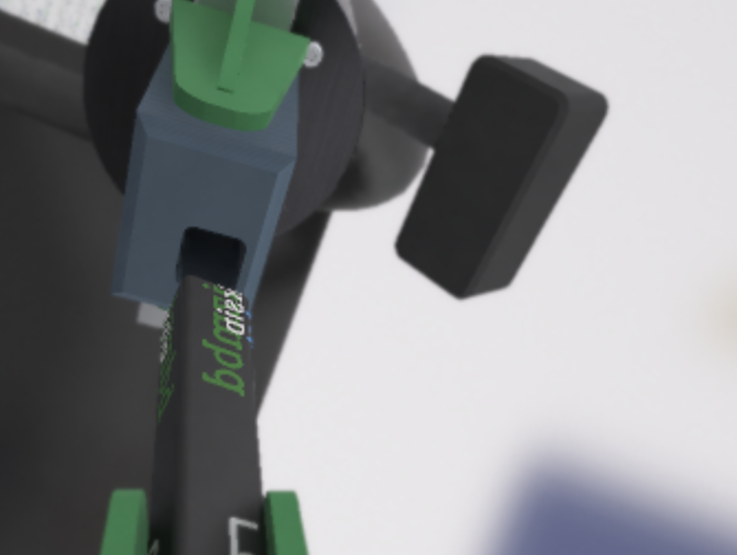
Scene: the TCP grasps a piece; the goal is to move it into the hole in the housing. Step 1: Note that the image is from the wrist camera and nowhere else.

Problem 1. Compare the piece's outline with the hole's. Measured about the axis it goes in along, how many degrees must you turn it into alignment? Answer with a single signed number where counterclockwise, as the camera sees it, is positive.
+10 degrees
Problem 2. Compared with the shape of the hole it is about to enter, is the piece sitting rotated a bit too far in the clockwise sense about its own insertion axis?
Yes
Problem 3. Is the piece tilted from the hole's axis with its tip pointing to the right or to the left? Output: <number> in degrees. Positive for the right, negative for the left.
-6
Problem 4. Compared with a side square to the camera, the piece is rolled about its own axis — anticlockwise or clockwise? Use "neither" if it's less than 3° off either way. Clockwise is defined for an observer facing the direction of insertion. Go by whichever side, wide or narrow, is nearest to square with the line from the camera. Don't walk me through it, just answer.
clockwise
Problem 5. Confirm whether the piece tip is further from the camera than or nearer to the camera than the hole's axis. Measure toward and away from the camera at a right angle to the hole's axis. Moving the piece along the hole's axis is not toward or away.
nearer
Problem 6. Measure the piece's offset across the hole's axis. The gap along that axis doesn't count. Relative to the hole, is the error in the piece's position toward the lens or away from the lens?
Toward the lens
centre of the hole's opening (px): (209, 262)
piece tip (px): (204, 315)
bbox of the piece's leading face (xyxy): [159, 272, 251, 354]
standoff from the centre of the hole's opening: 0.0257 m
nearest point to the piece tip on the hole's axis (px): (195, 338)
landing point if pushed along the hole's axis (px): (218, 241)
